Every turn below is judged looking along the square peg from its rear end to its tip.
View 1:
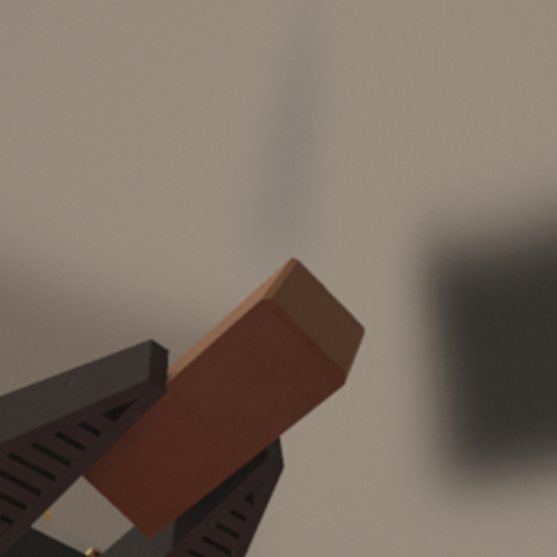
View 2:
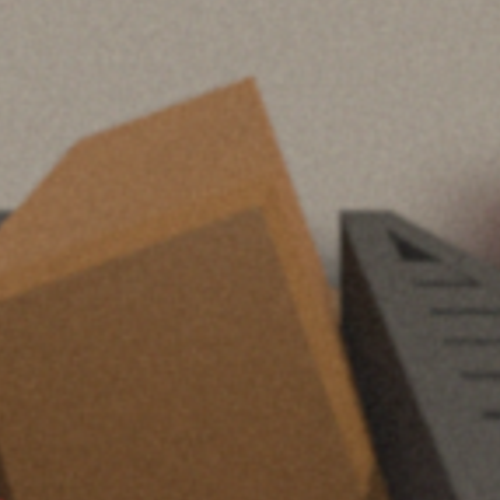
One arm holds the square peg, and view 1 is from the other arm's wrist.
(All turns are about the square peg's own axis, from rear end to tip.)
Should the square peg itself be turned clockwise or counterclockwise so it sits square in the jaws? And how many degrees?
clockwise, 20°

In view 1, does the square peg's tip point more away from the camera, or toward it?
toward
